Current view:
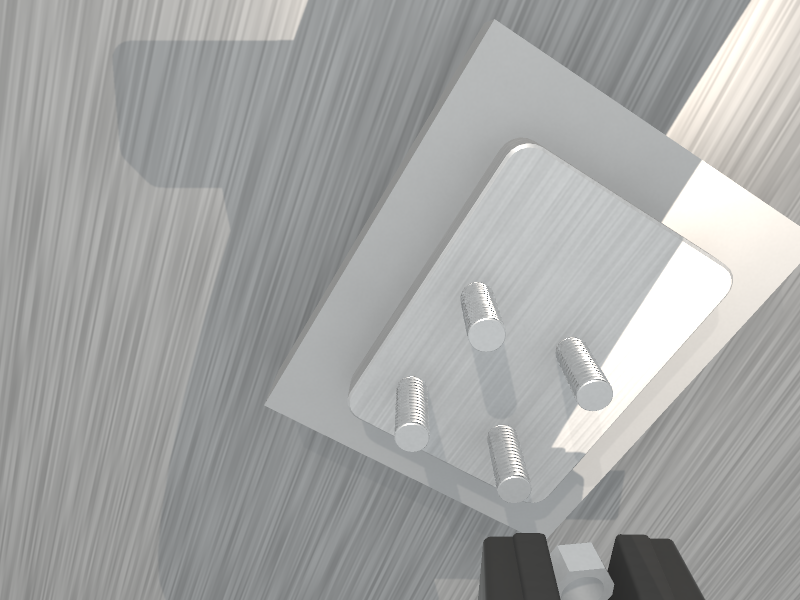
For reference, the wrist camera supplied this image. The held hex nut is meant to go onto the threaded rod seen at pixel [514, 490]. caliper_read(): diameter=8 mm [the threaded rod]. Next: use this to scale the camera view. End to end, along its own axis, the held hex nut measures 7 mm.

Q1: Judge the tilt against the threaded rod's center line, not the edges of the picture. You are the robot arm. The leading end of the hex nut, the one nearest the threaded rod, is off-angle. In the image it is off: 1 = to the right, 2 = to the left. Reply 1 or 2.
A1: 2
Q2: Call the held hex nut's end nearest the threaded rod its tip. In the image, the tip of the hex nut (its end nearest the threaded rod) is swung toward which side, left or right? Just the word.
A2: left
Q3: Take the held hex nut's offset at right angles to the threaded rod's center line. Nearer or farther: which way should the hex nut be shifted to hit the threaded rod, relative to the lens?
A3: Nearer
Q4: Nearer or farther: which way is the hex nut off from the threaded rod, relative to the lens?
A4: Farther
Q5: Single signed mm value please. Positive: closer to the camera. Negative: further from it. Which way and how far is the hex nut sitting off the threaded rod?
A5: -10.9
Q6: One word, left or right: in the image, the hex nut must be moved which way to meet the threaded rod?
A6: left
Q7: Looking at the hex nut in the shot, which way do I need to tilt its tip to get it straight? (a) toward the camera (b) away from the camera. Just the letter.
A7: b
